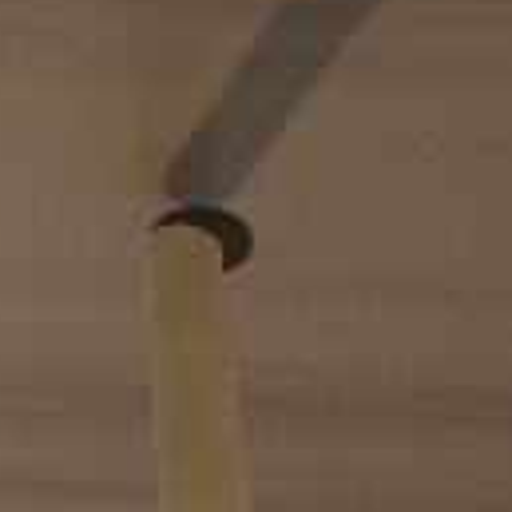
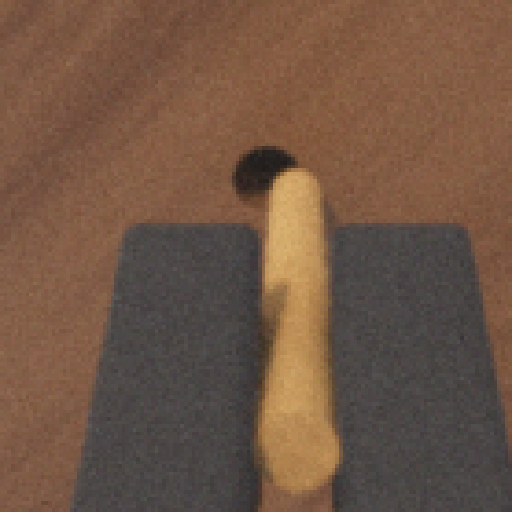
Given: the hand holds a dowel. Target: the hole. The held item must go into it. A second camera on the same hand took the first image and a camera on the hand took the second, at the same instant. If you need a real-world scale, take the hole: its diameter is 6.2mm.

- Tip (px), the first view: (182, 248)
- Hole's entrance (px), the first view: (200, 241)
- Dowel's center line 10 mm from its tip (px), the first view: (195, 402)
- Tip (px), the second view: (296, 194)
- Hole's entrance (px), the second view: (267, 178)
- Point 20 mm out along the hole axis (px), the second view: (265, 279)
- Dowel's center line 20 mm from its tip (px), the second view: (296, 277)
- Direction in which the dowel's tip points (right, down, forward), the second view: [0.00, -0.17, 0.99]
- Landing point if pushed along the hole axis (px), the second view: (296, 184)
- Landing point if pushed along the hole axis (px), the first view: (176, 216)
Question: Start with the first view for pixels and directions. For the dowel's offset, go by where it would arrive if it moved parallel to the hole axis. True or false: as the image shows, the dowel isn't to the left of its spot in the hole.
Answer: False
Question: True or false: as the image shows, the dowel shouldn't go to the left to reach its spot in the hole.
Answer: True
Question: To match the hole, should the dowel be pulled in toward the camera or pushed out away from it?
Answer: Pushed out
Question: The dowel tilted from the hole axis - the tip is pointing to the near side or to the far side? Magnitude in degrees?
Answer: 4° to the near side
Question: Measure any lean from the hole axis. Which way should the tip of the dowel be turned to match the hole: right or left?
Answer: Left
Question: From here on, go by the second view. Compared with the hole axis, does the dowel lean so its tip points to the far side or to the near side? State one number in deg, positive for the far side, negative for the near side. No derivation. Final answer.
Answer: 5
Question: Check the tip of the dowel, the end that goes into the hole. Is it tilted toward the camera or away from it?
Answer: Away from it
